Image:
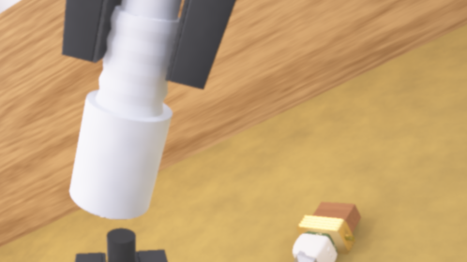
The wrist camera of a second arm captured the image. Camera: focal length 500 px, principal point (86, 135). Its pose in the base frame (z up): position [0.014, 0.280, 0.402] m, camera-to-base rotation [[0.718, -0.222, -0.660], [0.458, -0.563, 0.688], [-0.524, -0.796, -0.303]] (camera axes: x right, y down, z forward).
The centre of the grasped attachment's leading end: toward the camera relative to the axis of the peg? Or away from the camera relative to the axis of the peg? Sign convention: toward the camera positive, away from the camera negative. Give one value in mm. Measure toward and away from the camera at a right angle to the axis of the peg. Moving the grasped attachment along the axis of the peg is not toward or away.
+0.4
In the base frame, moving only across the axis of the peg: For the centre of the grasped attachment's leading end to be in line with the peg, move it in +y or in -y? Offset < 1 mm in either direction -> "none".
+y
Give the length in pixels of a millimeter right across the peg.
4.6
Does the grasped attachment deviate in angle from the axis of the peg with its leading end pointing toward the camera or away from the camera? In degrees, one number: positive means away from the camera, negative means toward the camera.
+3.4
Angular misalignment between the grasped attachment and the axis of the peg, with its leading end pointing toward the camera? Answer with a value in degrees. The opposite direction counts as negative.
-3.4
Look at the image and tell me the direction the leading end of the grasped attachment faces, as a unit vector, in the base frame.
[-0.58, -0.32, -0.75]
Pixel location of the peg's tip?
(121, 235)
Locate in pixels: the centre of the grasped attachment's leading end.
(109, 197)
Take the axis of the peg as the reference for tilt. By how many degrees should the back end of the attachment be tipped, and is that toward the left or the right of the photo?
12.1°, toward the left.
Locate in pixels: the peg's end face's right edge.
(135, 235)
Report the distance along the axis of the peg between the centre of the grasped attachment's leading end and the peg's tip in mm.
9.3 mm
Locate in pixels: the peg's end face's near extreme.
(121, 243)
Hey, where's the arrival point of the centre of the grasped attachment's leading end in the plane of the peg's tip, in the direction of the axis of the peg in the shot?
(110, 236)
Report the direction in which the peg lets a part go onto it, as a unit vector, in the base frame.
[-0.40, -0.28, -0.87]
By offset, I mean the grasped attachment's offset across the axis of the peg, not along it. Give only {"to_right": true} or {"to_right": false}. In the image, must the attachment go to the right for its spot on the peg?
{"to_right": true}
